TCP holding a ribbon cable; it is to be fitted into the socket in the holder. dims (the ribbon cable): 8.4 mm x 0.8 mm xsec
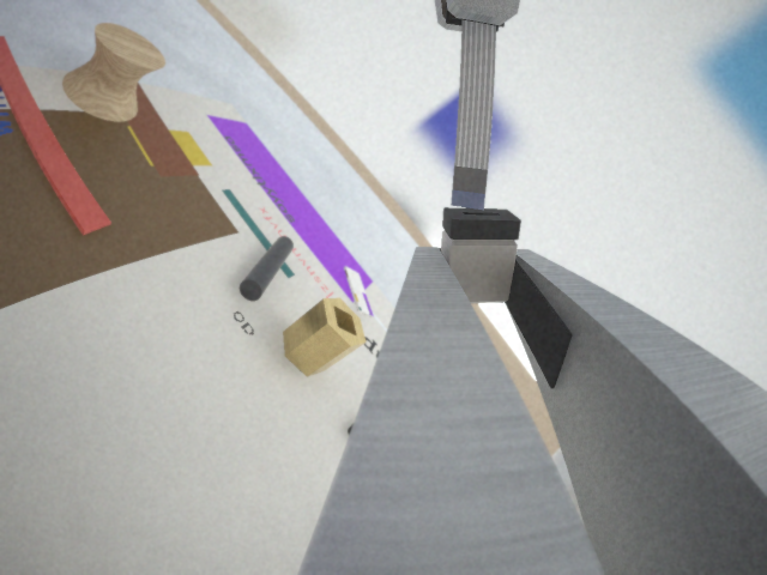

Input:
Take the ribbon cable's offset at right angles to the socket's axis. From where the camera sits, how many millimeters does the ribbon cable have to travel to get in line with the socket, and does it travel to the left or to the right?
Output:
4 mm, to the right
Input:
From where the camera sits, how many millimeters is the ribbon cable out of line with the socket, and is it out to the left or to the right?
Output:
4 mm, to the left
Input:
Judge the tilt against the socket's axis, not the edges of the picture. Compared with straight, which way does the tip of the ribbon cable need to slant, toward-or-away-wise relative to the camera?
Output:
Away from the camera
